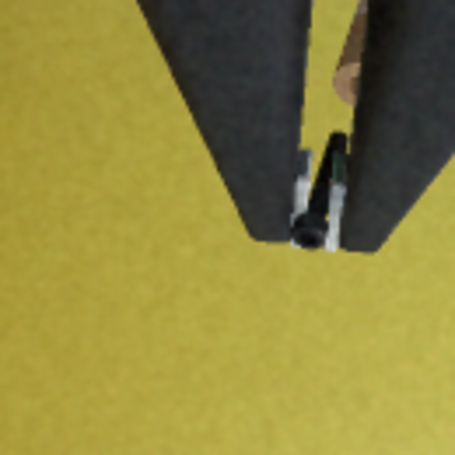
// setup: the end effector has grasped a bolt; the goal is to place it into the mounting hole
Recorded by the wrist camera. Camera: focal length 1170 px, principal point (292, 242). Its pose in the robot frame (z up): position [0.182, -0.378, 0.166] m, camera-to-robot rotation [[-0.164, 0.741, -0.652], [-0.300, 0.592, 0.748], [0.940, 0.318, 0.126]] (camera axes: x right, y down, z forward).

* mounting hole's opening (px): (360, 86)
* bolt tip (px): (339, 138)
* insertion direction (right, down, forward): [0.23, -0.72, 0.66]
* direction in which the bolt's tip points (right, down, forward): [0.23, -0.72, 0.66]
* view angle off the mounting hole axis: 40.5°
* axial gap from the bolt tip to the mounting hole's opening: 13 mm
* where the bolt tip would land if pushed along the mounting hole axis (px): (357, 79)
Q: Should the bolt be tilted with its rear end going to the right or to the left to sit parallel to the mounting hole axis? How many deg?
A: 0.1° right
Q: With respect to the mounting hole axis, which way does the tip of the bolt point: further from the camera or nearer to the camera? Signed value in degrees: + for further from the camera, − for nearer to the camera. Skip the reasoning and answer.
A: -0.1
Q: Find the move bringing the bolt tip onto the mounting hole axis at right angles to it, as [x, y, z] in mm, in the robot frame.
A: [0.1, 1.0, 0.7]
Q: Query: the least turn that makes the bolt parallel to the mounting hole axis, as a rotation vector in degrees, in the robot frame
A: [0, 0, 0]
